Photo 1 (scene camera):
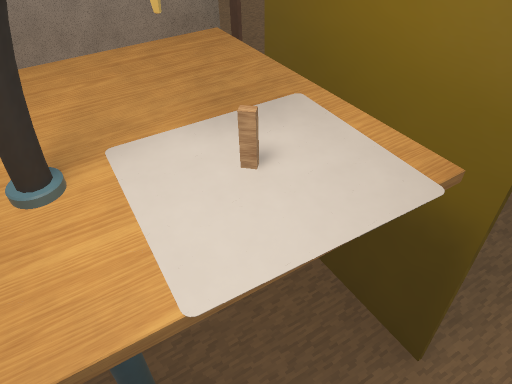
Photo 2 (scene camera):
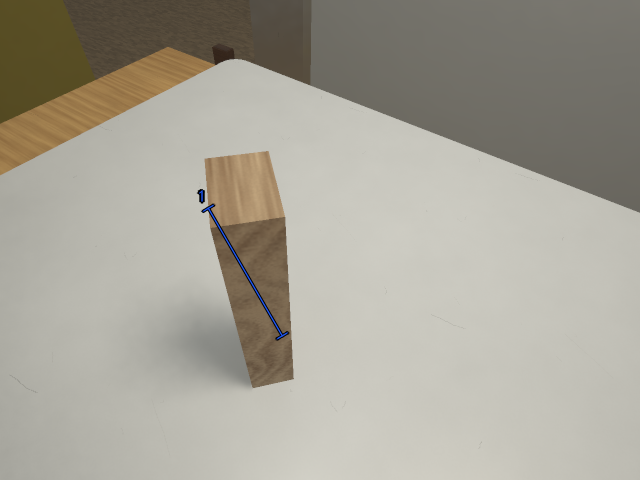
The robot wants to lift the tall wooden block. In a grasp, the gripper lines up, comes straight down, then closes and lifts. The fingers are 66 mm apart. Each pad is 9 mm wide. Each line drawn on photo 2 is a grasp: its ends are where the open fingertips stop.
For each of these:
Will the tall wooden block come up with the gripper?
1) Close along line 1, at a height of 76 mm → Yes.
